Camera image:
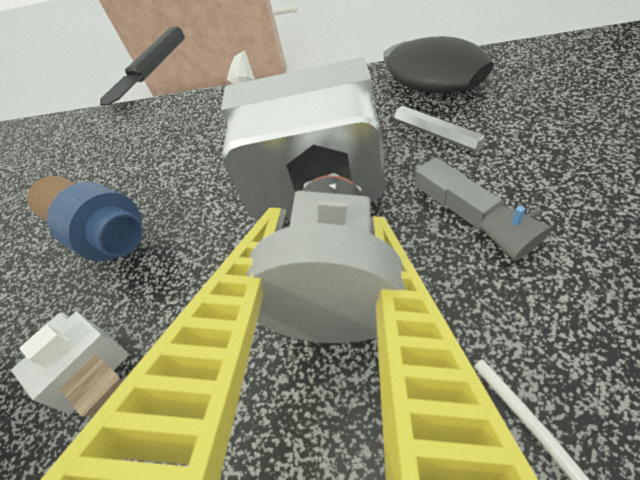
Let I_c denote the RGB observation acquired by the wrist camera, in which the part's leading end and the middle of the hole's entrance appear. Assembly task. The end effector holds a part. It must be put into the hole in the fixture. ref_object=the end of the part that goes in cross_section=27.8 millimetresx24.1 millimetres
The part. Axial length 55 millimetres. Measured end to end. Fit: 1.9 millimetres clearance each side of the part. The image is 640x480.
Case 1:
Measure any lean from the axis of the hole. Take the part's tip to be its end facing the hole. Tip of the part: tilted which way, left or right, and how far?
8° to the right
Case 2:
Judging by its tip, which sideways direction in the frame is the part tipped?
Right
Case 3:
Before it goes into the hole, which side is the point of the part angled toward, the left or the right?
It's angled toward the right.
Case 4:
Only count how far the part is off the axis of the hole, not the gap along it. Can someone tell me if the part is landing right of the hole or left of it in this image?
It's landing right of it.
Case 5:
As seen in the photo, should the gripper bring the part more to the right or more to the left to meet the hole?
It should bring it more to the left.
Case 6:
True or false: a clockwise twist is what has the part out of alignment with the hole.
True
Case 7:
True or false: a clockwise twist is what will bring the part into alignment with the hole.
False
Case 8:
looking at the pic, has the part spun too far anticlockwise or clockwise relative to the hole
clockwise
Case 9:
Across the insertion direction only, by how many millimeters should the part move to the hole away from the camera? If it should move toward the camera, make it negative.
-2 mm
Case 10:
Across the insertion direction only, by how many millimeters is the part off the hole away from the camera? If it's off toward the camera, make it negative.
+2 mm
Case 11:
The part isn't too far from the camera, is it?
Yes, it is.
